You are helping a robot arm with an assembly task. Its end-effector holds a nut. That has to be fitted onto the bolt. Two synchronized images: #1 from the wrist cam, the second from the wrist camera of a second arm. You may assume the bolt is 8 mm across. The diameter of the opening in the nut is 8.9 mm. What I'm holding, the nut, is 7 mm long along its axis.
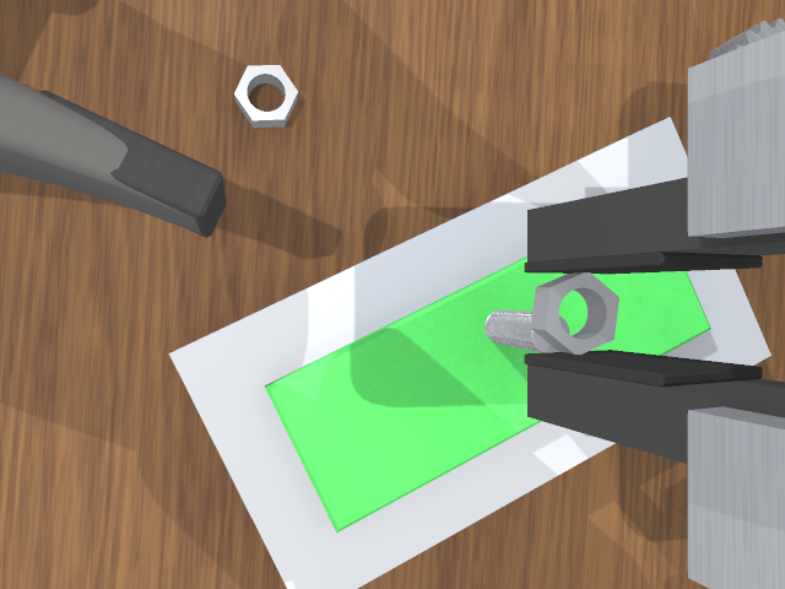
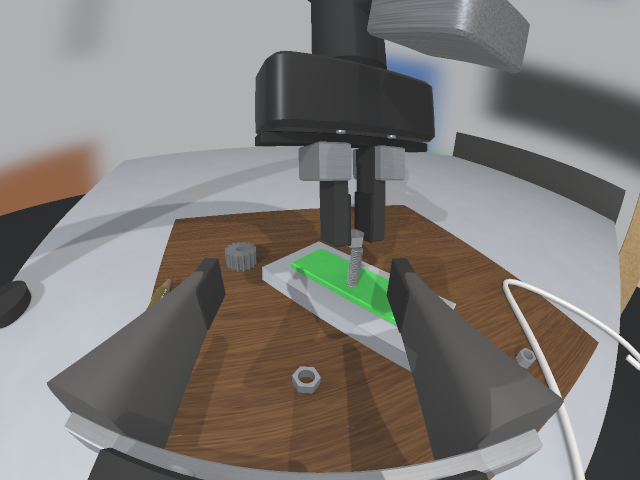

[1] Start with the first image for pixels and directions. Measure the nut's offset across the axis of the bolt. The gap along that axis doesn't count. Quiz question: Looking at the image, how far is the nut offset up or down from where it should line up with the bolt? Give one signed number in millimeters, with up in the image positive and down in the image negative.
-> +4.2 mm

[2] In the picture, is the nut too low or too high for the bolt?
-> It's too high in the picture.
